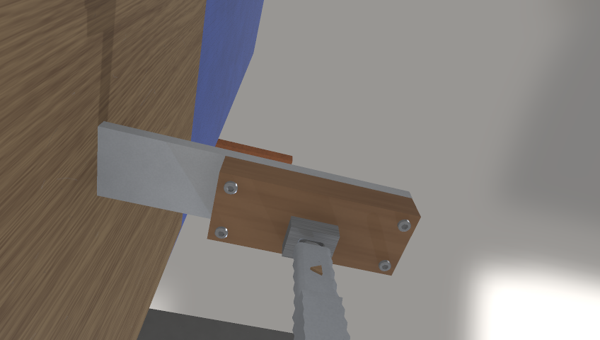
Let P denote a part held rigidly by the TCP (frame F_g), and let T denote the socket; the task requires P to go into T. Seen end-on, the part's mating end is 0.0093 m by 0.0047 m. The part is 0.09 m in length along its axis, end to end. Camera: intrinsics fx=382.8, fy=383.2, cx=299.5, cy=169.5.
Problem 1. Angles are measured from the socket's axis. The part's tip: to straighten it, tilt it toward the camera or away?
Toward, by 5.6°.

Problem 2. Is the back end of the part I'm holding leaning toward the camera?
Yes.

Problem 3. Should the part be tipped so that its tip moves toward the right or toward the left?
Its tip should move toward the right.

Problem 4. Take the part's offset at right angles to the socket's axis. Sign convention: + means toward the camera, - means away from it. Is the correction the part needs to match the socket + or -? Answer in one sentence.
The correction is -.

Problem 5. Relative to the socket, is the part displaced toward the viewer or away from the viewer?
Toward the viewer

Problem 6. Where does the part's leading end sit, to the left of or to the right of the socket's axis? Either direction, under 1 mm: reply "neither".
neither

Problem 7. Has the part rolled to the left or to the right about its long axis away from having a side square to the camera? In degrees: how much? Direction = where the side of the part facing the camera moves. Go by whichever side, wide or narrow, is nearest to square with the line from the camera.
20.7° right
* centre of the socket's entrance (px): [310, 246]
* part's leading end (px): [310, 244]
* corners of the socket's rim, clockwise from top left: [300, 239], [324, 244], [320, 254], [296, 249]
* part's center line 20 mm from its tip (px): [313, 275]
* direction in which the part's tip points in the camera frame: [-0.03, -0.39, 0.92]
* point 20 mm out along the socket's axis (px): [312, 282]
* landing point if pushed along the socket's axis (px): [310, 244]
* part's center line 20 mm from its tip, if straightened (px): [312, 280]
